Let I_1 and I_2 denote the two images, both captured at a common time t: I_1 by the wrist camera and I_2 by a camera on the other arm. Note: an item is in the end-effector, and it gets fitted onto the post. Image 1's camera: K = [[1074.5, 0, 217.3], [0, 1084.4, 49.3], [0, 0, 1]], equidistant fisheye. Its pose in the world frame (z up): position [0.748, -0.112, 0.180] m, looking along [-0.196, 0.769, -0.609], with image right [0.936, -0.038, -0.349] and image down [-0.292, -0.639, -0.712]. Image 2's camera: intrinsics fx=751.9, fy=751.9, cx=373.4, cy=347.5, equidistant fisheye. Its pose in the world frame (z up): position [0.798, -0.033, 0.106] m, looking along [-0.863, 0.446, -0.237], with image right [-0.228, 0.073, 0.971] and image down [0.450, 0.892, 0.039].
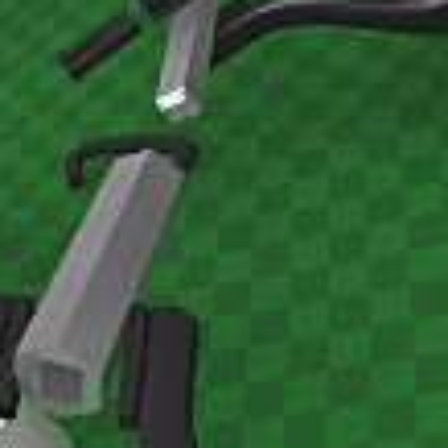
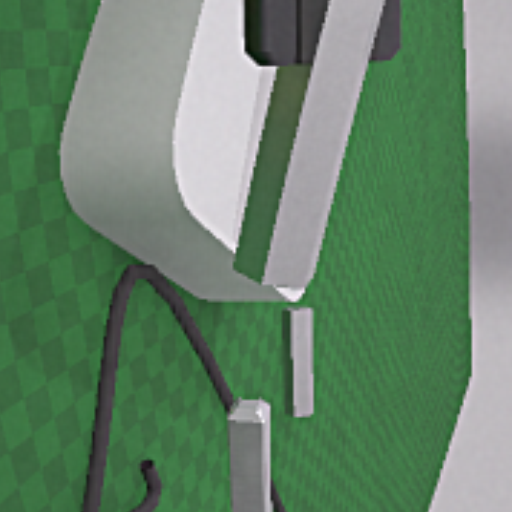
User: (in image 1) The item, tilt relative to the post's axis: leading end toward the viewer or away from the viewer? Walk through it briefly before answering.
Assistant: Leading end at [148, 182]
30 mm back along its center line: [96, 297]
If it were straight, that would be at [121, 325]
The difference has a component of 19.4 px toward the viewer
At about 4.56 px/mm, that's 19.4 / 4.56 = 4.3 mm
Its tail end leans asin(4.3 / 30) = 8° that way, so its leading end points away from the viewer
=> Away

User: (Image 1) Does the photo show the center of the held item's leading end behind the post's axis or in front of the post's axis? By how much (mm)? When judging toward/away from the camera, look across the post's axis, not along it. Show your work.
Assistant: Image 1: leading end at [148, 182], post at [177, 111]
Image 2: leading end at [273, 274], post at [248, 404]
Let g be the gap along the axis, d the offset away from image 1's camera, and s the offset to the right in image 1
s ≈ -2.7 mm
In image 1 it looks 12.1 mm out along the axis: 0.63 g + 0.77 d + 0.01 s = 12.1
In image 2 it looks 19.8 mm out along the axis: 0.89 g + 0.37 d - 0.28 s = 19.8
Solving: g = 22.5 mm, d = -2.7 mm
=> In front, 2.7 mm

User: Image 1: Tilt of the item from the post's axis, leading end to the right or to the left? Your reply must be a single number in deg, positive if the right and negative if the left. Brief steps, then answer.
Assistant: Leading end at [148, 182]
30 mm back along its center line: [96, 297]
If it were straight, that would be at [121, 325]
The difference has a component of 29.3 px to the left
At about 7.14 px/mm, that's 29.3 / 7.14 = 4.1 mm
Its tail end leans asin(4.1 / 30) = 8° that way, so its leading end points to the right
=> 8
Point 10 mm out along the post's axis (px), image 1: [171, 148]
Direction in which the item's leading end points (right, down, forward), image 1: [0.19, -0.43, 0.88]
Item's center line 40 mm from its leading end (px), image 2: [335, 15]
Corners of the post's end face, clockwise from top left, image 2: [236, 396], [266, 398], [261, 412], [230, 410]
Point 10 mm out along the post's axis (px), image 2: [247, 349]
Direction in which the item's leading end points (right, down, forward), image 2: [-0.25, 0.89, 0.38]
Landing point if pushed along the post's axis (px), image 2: [272, 406]
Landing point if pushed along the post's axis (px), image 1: [165, 95]

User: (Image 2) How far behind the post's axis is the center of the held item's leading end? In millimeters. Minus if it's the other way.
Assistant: -0.7

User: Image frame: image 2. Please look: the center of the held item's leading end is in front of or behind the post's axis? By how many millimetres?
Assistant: In front, 0.7 mm
